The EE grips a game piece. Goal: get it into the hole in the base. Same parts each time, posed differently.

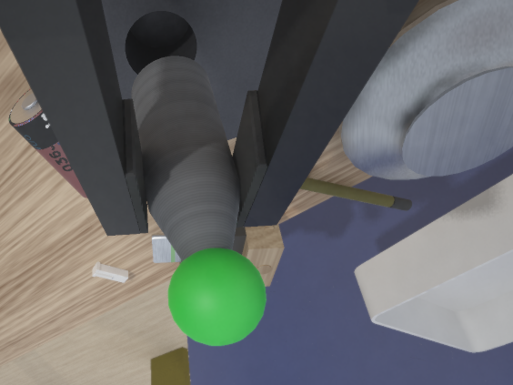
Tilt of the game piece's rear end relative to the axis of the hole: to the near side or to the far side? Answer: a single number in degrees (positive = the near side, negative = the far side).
-5
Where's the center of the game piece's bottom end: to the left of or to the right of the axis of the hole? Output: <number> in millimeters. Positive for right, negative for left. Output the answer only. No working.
2.1
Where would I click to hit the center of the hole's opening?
(161,49)

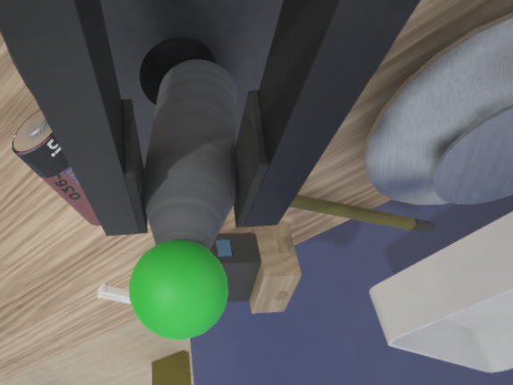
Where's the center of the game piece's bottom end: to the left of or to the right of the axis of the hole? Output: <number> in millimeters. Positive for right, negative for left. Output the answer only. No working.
5.1
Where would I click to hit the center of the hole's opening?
(178,77)

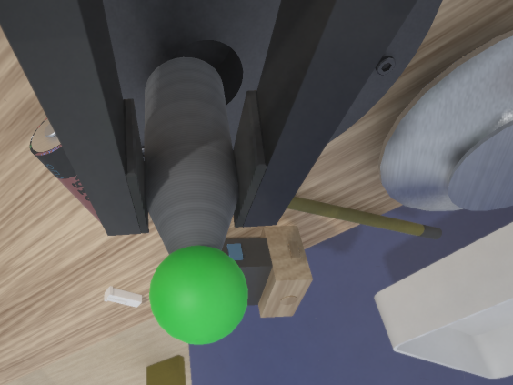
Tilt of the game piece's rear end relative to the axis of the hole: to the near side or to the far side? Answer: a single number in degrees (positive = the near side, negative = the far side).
-3
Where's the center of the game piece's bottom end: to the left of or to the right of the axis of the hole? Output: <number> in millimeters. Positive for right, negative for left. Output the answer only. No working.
-6.8
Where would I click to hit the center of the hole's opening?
(203,79)
